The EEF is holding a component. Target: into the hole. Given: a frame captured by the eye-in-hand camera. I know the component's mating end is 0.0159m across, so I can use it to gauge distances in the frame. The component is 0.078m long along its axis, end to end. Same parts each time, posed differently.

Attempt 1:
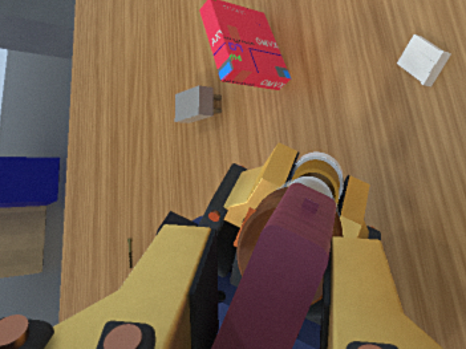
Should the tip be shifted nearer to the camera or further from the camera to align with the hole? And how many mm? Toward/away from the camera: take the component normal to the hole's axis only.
Further, 4.7 mm

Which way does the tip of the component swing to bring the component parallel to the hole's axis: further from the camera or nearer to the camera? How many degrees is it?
Nearer, 2 degrees
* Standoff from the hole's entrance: 24.4 mm

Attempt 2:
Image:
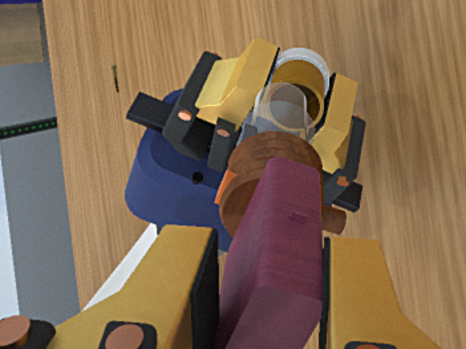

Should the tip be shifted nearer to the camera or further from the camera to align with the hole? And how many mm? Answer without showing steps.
Further, 3.6 mm

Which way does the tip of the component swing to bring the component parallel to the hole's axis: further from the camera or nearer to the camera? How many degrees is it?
Further, 2 degrees
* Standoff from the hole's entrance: 6.0 mm
